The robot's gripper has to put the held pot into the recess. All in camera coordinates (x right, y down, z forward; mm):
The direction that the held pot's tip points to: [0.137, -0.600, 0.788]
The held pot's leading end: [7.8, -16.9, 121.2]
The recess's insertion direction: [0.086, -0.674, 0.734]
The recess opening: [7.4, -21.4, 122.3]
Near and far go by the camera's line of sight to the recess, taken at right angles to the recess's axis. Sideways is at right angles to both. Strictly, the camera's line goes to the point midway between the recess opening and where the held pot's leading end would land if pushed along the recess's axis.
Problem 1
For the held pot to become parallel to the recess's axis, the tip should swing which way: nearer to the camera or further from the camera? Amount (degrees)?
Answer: 5° nearer
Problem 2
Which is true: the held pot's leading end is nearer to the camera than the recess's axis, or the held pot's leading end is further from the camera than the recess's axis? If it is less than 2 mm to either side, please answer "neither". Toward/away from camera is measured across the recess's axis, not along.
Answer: Further
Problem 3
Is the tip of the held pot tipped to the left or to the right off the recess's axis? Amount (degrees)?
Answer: 3° right
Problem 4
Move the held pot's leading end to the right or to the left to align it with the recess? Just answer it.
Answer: Left
